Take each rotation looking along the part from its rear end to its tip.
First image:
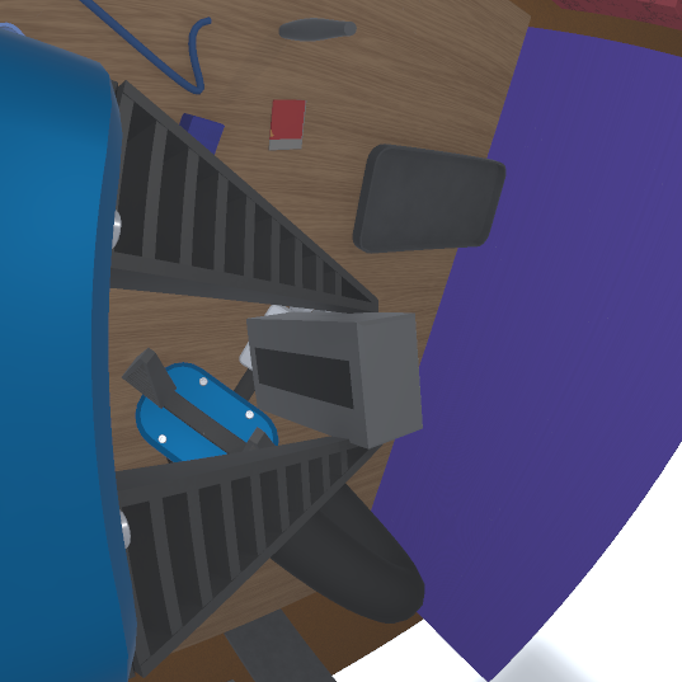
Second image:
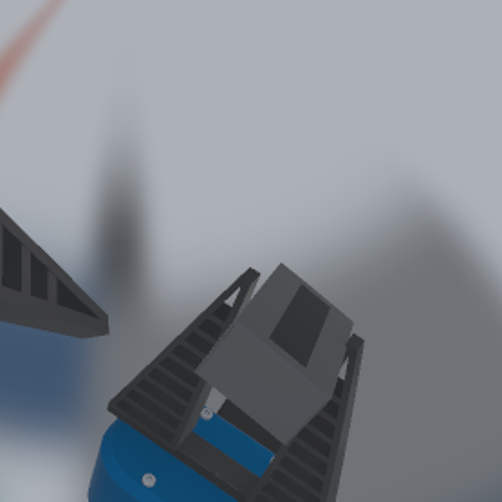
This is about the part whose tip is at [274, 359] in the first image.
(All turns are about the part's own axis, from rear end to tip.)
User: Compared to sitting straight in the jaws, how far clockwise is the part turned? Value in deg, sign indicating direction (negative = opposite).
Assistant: -10
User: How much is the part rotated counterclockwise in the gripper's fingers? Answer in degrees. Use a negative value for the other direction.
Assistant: 10
